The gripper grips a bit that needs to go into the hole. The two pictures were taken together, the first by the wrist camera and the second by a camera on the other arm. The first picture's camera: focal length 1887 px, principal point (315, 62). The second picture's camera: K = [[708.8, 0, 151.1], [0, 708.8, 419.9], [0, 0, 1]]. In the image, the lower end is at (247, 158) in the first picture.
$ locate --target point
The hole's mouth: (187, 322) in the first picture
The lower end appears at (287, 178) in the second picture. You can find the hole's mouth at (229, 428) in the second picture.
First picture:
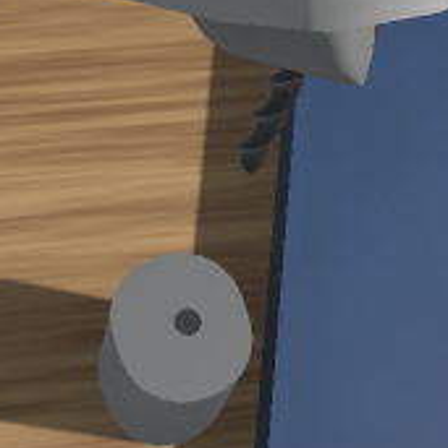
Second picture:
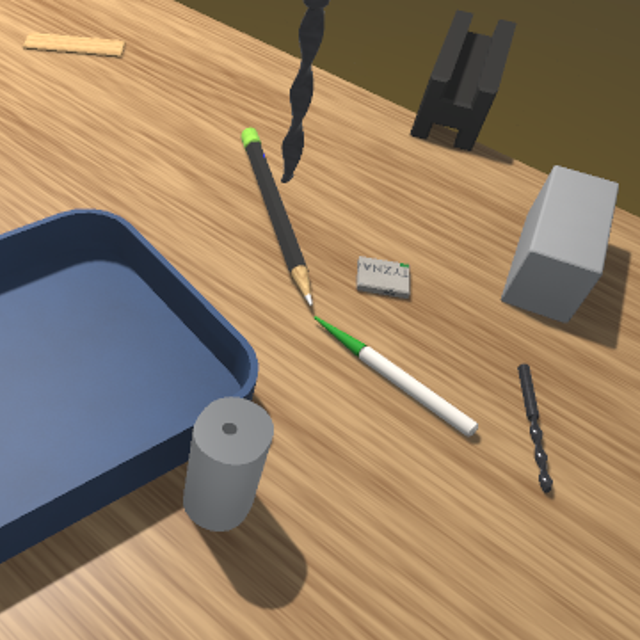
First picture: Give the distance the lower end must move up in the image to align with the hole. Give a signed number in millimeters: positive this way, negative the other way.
+0.1
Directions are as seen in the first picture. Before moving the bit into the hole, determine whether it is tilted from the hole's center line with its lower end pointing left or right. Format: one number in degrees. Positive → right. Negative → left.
-2
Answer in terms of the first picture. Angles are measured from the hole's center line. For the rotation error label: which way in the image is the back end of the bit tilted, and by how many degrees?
Right, 2°
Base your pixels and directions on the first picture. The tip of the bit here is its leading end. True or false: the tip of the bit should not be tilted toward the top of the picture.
False
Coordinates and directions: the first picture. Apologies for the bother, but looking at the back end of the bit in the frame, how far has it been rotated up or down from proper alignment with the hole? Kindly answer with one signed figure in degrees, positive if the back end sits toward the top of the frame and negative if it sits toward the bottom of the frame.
+2°
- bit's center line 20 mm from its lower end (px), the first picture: (280, 89)
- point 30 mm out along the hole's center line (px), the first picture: (209, 267)
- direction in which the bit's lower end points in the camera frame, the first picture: [-0.20, 0.39, 0.90]
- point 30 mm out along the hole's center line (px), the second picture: (246, 350)
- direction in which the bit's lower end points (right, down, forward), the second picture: [0.01, 0.62, 0.79]
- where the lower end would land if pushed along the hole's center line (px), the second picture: (231, 430)
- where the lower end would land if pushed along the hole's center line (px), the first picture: (183, 322)
